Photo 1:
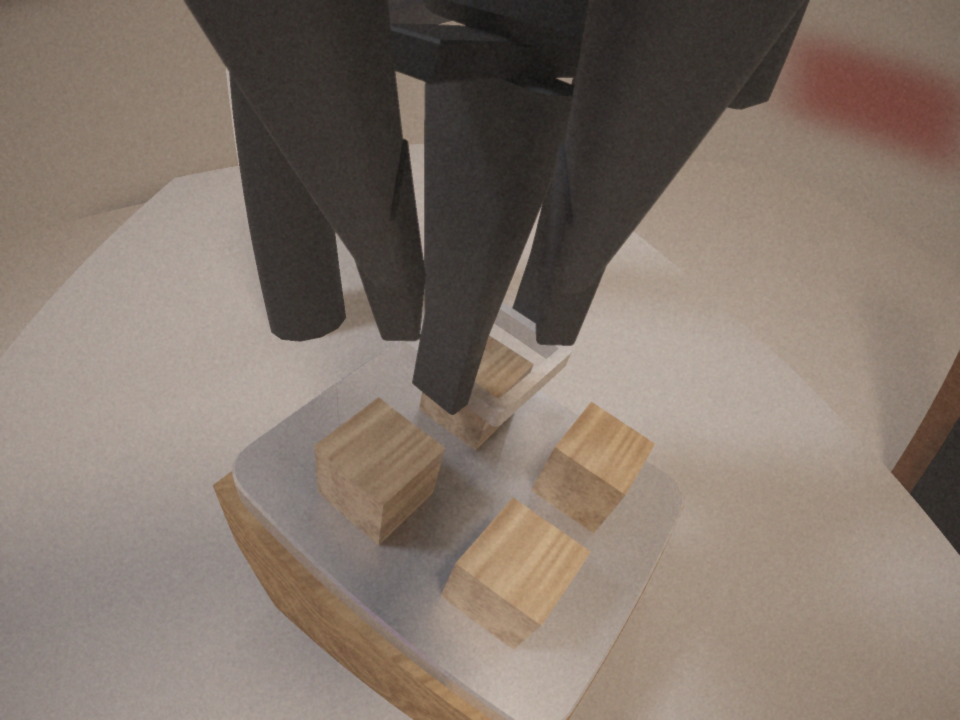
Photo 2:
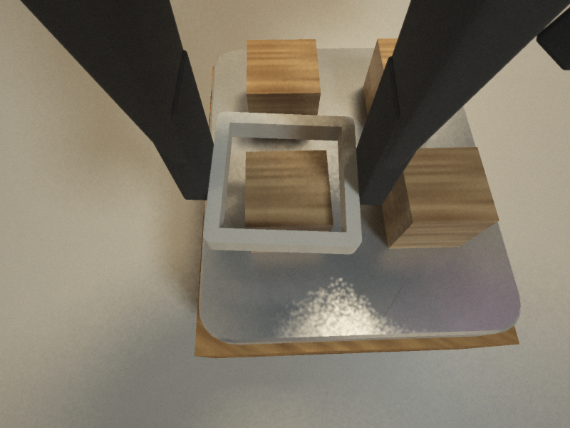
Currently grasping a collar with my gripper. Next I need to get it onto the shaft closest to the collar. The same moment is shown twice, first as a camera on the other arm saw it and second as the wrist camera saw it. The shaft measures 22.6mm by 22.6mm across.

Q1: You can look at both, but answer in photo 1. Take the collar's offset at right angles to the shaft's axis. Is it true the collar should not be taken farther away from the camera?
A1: Yes
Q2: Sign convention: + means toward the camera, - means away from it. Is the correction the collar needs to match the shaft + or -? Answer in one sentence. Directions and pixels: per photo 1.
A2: The correction is +.
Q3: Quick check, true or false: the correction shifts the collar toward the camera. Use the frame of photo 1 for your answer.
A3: True
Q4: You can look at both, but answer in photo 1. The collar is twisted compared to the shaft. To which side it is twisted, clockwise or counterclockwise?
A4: Clockwise
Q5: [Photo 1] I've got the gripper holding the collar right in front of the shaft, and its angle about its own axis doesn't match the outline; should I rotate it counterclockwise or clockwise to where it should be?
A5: Rotate it 3° counterclockwise.
